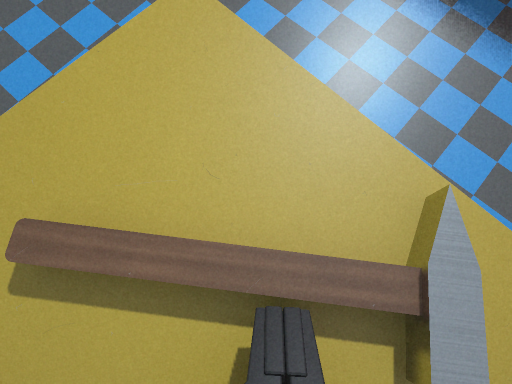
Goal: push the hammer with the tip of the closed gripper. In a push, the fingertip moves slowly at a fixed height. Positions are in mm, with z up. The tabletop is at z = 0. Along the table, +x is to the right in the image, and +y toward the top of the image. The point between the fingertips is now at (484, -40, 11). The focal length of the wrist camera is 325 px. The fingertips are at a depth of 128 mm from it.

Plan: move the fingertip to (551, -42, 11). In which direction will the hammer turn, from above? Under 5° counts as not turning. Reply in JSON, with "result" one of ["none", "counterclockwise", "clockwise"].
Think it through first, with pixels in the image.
The push goes from (280, 326) to (452, 331).
In the image, it goes mostly right.
The center of mass is at (412, 297).
The push's line passes below the center of mass.
Pushing right, below the center of mass, turns it counterclockwise.
Answer: {"result": "counterclockwise"}

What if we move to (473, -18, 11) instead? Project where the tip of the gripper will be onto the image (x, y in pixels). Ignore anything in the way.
(254, 268)

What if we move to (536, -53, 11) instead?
(418, 362)

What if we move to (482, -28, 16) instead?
(277, 294)

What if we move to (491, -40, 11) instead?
(299, 326)
